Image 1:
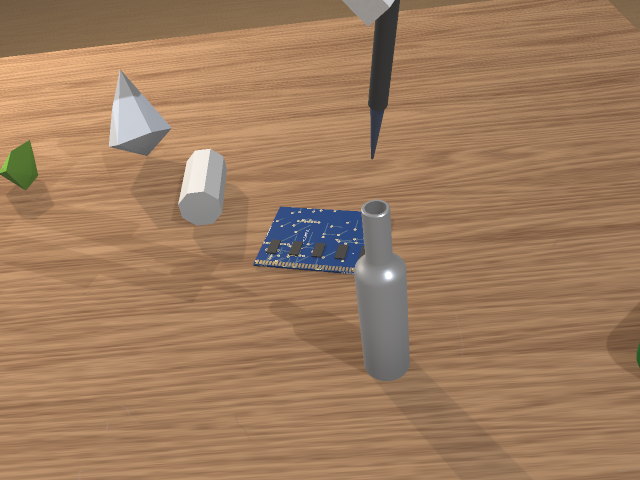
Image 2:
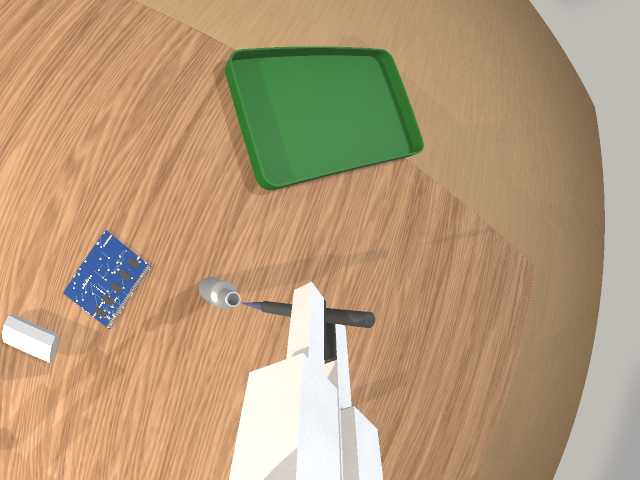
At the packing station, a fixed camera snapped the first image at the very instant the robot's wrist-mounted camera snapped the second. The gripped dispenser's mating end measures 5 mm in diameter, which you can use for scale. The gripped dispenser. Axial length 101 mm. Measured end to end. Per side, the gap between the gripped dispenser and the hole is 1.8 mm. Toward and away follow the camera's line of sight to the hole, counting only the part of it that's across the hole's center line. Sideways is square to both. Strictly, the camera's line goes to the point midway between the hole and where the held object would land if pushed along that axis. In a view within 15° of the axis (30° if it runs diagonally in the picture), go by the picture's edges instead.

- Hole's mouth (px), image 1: [375, 207]
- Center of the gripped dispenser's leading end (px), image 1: [372, 158]
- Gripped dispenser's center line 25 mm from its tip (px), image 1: [377, 106]
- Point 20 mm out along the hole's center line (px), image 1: [372, 164]
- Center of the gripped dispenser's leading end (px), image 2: [242, 303]
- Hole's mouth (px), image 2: [233, 299]
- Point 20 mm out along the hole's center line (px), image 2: [241, 302]
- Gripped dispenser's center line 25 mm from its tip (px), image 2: [264, 306]
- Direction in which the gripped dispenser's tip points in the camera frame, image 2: [-0.69, 0.07, 0.72]
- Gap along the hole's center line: 0.0228 m
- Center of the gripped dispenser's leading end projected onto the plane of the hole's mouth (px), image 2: [233, 299]
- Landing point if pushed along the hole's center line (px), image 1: [375, 207]
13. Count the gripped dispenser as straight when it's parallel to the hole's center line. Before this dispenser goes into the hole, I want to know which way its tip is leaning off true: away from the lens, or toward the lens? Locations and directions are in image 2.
Toward the lens
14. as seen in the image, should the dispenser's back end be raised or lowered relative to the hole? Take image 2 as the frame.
it should be lowered.
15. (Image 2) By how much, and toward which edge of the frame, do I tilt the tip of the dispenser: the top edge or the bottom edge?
7° toward the top edge
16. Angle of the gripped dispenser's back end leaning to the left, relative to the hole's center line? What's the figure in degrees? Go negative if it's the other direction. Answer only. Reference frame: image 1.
-7
